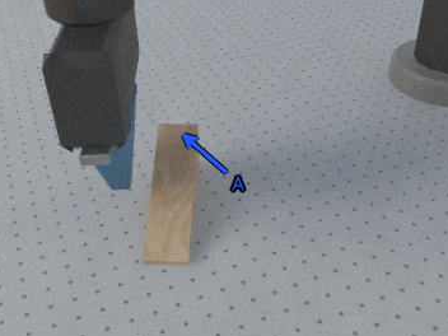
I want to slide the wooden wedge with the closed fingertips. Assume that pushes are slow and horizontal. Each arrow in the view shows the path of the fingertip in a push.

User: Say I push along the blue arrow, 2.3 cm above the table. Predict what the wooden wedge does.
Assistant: It slides, and turns counterclockwise by about 20° (seen from above).
